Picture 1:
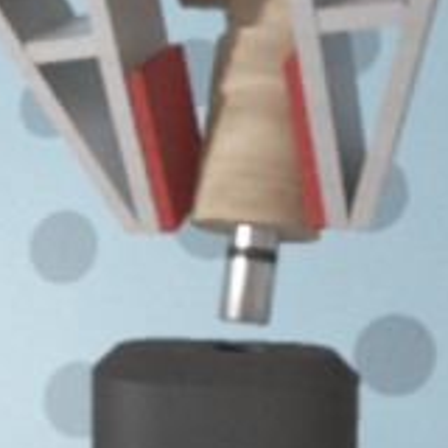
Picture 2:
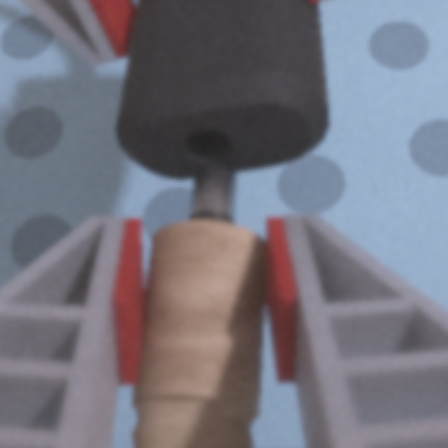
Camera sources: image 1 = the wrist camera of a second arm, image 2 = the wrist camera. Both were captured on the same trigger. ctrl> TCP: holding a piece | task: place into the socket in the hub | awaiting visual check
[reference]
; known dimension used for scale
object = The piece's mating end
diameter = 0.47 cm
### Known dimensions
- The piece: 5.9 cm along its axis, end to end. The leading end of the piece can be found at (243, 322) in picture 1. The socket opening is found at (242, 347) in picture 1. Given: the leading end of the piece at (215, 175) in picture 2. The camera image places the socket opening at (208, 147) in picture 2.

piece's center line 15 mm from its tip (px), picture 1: (264, 157)
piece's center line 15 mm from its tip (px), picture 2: (204, 309)
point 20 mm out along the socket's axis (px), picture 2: (199, 310)
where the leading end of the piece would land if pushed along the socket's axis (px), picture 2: (216, 162)
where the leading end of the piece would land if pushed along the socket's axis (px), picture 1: (242, 343)

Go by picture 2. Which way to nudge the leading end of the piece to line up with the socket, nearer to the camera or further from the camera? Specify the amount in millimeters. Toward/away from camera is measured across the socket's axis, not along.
nearer, 2.3 mm

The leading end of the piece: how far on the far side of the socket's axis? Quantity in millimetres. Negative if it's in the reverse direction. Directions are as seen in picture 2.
2.3

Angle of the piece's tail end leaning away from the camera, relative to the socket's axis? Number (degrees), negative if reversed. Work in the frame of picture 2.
11.5

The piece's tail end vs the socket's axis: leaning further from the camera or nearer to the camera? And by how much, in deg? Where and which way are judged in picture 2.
further, 11.5°

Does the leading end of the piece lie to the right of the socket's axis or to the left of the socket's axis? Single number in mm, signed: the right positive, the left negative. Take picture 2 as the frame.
0.9

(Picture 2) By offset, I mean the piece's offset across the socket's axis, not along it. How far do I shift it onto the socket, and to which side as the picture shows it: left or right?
0.9 mm to the left

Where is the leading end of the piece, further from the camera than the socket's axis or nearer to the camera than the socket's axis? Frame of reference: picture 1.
further

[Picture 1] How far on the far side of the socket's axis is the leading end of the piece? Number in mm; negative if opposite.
2.5
